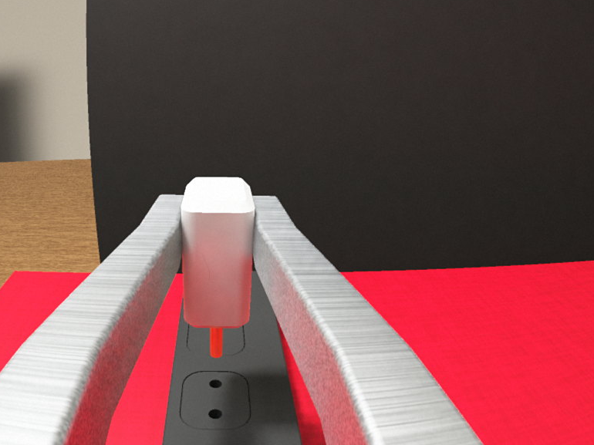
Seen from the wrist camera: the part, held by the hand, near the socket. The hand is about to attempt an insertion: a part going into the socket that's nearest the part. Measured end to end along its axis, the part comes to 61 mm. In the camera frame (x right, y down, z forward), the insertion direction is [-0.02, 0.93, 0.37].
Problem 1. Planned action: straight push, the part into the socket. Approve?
Yes. It's lined up and straight, so guide it straight in.
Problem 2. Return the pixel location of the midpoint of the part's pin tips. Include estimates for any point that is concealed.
[216, 340]
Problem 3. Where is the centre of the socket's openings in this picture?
[215, 398]
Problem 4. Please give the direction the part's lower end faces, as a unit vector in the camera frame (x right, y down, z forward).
[-0.02, 0.93, 0.37]
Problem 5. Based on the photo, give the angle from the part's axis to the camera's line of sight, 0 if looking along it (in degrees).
53
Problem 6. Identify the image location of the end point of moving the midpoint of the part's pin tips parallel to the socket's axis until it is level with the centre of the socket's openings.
[216, 398]
